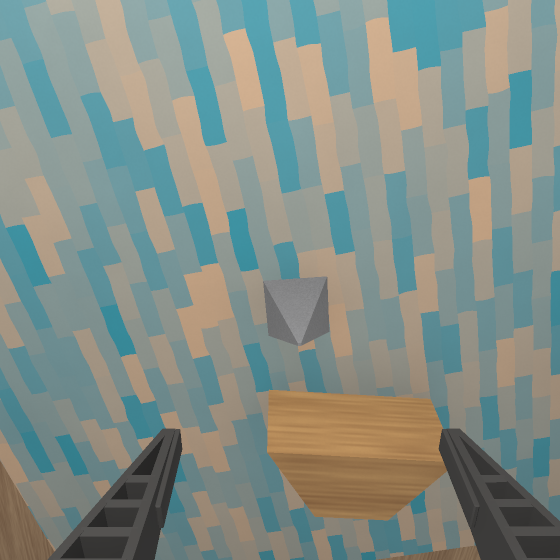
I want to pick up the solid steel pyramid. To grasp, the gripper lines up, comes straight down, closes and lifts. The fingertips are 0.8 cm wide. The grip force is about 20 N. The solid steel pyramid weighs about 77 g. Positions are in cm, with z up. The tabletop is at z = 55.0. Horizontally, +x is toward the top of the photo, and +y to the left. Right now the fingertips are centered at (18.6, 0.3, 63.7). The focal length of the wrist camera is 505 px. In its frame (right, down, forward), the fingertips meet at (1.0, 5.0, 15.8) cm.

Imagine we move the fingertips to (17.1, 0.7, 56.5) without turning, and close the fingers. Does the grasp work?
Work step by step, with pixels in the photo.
Open fingertips: (204, 352) and (382, 352)
Their height above the table: 1.5 cm
Way in: clear.
Between the pads: nothing. They close 0.2 cm to the side of it.
Answer: No
